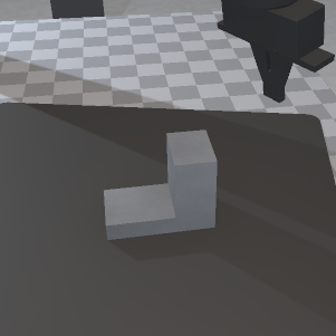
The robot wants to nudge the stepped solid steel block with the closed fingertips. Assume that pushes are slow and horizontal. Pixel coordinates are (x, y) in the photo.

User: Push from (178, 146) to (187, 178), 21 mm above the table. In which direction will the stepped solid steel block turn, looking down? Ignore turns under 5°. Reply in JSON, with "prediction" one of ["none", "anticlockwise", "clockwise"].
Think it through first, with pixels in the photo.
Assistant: In the photo, it goes mostly down.
The center of mass is at (176, 189).
The push's line passes right of the center of mass.
Pushing down, right of the center of mass, turns it clockwise.
Answer: {"prediction": "clockwise"}
